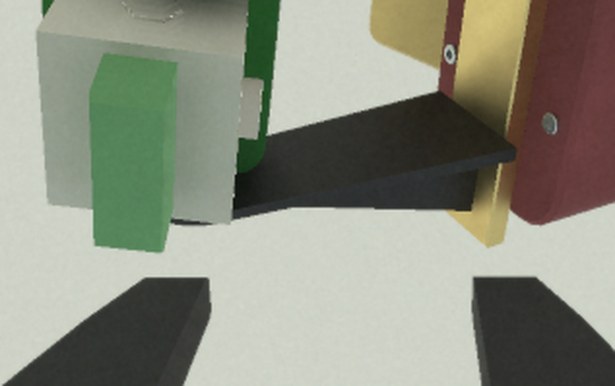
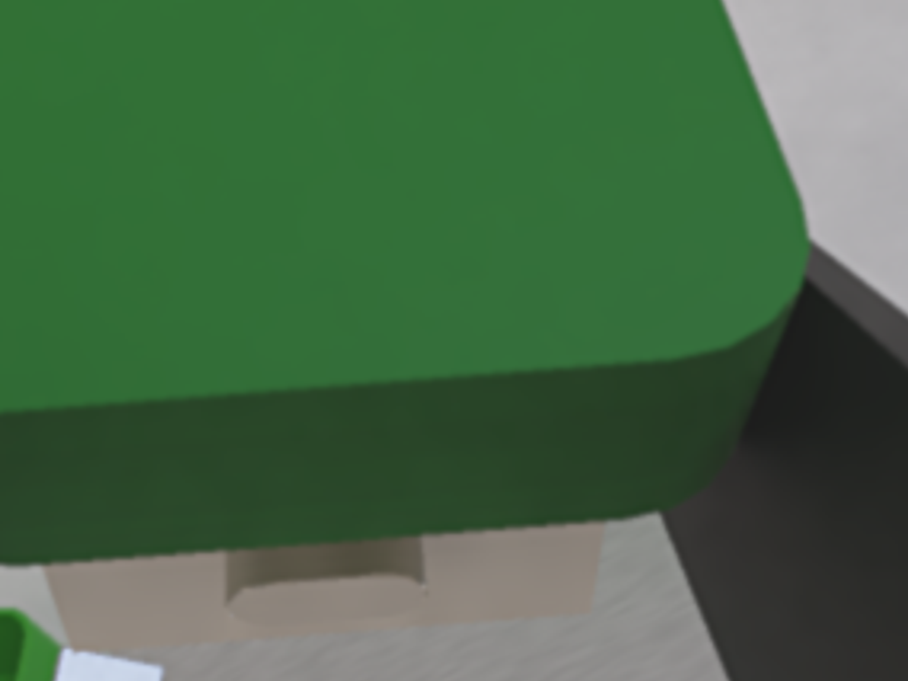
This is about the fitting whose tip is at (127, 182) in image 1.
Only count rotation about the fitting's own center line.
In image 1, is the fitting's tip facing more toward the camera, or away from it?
toward
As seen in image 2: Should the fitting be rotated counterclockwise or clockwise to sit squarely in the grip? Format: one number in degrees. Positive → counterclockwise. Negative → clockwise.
-4
